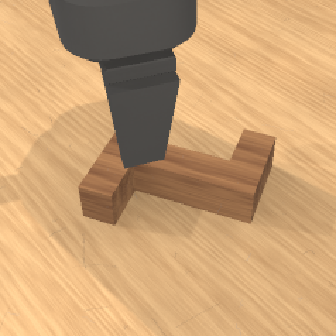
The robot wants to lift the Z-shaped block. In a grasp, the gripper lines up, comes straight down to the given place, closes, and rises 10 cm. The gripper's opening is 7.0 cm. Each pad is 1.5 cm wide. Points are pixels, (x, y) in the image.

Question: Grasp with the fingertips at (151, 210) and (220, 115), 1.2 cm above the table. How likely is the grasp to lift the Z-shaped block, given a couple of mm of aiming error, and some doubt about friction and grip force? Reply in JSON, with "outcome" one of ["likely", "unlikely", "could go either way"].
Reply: {"outcome": "likely"}
